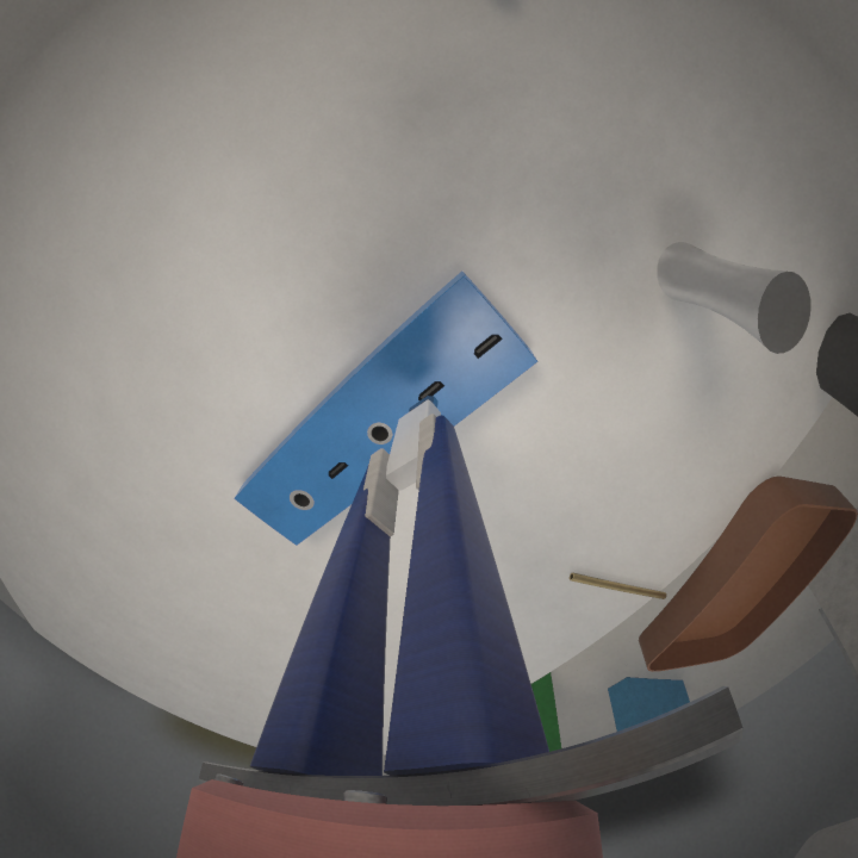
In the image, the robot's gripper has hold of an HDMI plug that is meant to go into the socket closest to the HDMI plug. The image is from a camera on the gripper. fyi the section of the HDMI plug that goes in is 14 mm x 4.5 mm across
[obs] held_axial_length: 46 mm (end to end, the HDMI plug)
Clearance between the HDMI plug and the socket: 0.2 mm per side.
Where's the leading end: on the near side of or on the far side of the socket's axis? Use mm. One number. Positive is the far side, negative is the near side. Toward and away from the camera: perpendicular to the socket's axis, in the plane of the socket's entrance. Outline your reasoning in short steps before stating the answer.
Leading end at (421, 405), socket at (430, 391)
Gap along the axis ≈ 20.1 mm
Pushed straight in, it lands at (423, 385)
Its miss has a component of 5.1 px to the near side
Scale that way ≈ 1.95 px/mm
Offset = 5.1 / 1.95 = 2.6 mm
Final answer: -2.6
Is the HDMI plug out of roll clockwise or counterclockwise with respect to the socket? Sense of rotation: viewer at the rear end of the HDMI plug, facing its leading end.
Clockwise
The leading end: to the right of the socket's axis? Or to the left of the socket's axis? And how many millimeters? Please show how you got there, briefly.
Leading end at (421, 405), socket at (430, 391)
Gap along the axis ≈ 20.1 mm
Pushed straight in, it lands at (423, 385)
Its miss has a component of 6.8 px left
Scale that way ≈ 2.15 px/mm
Offset = 6.8 / 2.15 = 3.2 mm
Final answer: Left, 3.2 mm
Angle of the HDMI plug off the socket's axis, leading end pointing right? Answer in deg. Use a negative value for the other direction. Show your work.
Leading end at (421, 405)
30 mm back along its center line: (414, 446)
If it were straight, that would be at (417, 444)
The difference has a component of 2.8 px left
At about 2.82 px/mm, that's 2.8 / 2.82 = 1.0 mm
Its rear end leans asin(1.0 / 30) = 2° that way, so its leading end points right
Final answer: 2
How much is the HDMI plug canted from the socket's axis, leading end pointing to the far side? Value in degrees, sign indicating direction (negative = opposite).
-2
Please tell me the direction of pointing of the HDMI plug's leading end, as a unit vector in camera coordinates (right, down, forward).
[0.07, -0.53, 0.84]
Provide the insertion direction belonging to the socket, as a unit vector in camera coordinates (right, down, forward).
[0.04, -0.51, 0.86]
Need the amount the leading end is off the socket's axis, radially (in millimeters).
4.1 mm
